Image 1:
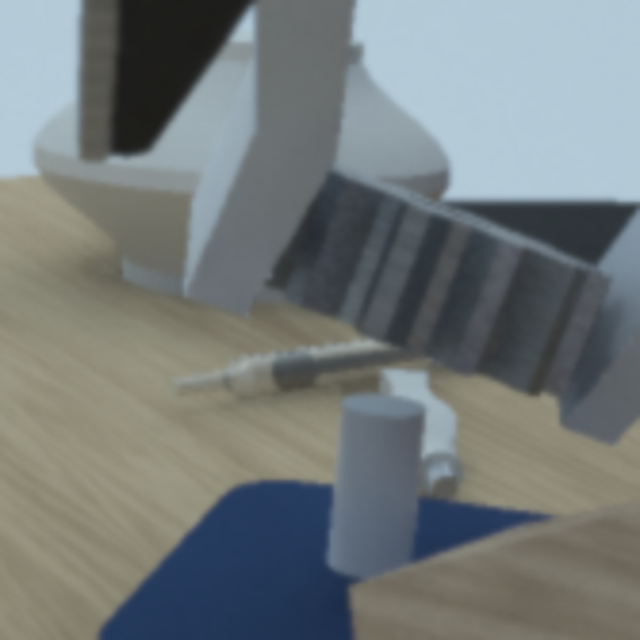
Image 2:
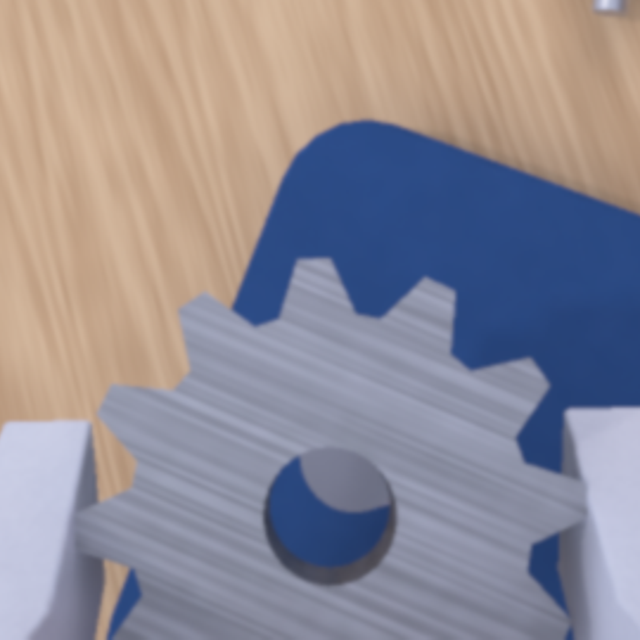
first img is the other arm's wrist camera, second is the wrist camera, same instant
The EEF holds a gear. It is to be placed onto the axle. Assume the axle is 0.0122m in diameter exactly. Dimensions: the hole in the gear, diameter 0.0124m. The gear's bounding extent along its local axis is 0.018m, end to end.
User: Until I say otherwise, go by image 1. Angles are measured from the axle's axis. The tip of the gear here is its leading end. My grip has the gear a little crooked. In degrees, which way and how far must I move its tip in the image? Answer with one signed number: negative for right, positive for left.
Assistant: -16.7°

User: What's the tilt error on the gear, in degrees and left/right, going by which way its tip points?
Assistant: 16.7° left

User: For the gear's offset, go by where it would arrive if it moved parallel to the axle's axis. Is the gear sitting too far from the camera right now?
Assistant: No

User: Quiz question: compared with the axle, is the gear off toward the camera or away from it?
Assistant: Toward it

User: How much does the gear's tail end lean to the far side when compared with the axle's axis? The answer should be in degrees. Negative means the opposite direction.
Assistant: 5.5
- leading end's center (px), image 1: [405, 331]
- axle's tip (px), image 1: [384, 405]
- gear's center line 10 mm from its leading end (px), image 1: [431, 264]
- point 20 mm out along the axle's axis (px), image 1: [395, 265]
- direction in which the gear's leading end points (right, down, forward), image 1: [-0.32, 0.91, 0.25]
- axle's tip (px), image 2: [352, 455]
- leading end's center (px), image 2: [329, 504]
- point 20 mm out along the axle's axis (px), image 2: [294, 464]
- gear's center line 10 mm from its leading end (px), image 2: [330, 510]
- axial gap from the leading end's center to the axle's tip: 11.7 mm
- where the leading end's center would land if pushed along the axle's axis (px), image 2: [361, 496]
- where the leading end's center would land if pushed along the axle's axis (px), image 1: [398, 413]

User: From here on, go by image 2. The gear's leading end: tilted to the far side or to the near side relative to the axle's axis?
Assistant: far side

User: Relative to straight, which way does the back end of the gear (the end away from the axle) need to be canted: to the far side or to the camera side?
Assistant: Far side

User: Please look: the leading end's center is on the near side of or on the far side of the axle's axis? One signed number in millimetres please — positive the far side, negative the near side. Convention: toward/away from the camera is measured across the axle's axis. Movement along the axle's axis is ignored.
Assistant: -0.1
